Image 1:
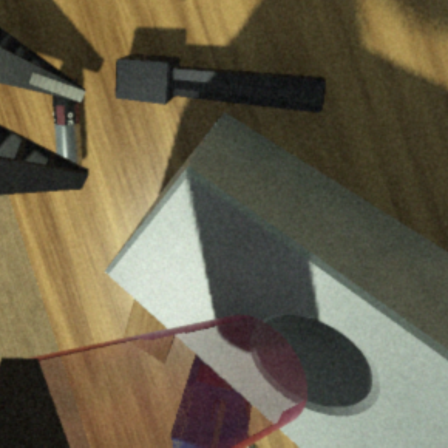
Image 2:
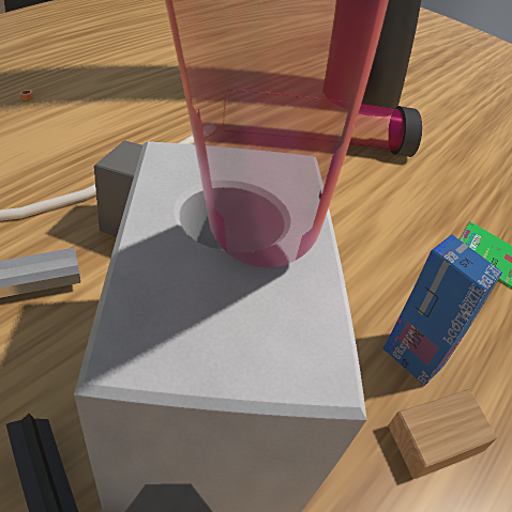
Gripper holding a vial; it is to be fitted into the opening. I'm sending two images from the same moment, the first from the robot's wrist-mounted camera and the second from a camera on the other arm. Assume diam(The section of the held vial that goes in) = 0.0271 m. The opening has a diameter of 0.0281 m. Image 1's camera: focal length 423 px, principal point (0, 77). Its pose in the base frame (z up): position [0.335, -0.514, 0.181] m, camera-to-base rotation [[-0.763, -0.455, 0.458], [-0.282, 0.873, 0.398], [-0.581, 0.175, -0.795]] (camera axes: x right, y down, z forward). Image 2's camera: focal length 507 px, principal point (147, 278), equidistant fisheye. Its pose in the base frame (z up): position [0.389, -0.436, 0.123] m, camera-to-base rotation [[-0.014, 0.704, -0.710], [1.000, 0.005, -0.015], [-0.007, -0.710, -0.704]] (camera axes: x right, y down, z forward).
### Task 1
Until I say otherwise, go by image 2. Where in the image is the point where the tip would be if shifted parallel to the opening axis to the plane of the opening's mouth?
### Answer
(260, 242)
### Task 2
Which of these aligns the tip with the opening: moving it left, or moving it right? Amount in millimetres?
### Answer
8.2 mm left
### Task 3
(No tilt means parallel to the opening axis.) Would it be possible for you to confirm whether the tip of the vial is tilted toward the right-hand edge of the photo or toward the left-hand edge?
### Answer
It is tilted toward the right-hand edge.
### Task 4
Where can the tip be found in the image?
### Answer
(265, 214)
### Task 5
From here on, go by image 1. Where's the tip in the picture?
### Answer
(255, 366)
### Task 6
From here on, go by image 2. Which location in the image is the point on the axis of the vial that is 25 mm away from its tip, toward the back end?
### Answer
(269, 160)
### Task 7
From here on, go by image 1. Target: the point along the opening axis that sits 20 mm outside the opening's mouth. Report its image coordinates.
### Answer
(310, 419)
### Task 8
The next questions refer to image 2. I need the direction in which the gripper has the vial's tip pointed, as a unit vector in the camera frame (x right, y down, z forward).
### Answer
[0.18, 0.30, 0.94]
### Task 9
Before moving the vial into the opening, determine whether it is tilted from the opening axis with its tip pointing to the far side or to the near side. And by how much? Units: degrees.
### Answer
29 deg to the far side
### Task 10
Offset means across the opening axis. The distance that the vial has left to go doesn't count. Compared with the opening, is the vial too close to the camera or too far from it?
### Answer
Too close
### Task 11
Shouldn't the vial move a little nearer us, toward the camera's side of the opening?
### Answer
No
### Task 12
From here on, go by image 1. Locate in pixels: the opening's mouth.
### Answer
(310, 364)
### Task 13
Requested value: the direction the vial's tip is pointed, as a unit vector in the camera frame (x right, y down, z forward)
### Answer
[0.81, 0.20, 0.55]
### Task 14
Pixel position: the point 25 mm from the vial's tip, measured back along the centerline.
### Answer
(210, 382)
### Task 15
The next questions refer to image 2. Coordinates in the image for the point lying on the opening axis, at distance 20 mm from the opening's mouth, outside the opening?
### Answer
(240, 147)
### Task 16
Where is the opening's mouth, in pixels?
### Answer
(232, 213)
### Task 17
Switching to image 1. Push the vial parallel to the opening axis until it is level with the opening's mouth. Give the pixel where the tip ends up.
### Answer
(258, 346)
